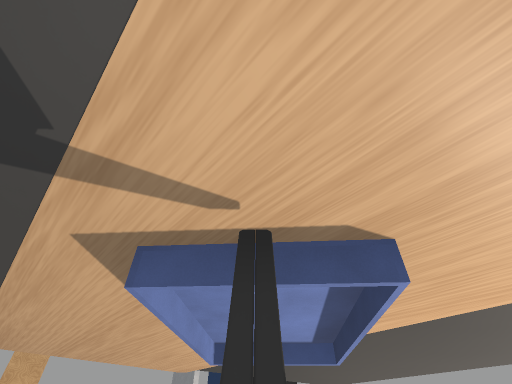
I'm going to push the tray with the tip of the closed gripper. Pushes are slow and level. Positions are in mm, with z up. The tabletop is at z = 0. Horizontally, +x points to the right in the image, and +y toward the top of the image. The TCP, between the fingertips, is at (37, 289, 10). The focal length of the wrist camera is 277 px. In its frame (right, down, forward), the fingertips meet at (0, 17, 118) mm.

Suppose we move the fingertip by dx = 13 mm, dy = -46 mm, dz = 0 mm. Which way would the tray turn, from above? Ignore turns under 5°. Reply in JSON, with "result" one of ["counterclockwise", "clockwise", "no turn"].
{"result": "no turn"}

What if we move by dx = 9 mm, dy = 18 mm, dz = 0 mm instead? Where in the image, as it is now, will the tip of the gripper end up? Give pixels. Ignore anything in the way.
(278, 206)

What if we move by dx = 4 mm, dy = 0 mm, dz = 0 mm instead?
(263, 232)
